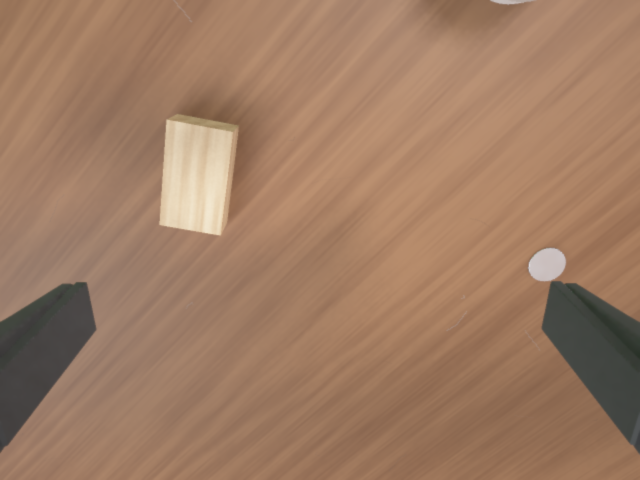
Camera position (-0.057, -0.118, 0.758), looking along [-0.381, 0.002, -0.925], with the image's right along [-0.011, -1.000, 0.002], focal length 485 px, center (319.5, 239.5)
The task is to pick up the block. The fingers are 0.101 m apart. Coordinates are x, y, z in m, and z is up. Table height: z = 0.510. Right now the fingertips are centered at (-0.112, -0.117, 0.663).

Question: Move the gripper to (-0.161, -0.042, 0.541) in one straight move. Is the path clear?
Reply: Yes.

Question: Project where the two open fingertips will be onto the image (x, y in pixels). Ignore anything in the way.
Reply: (64, 268) and (269, 267)
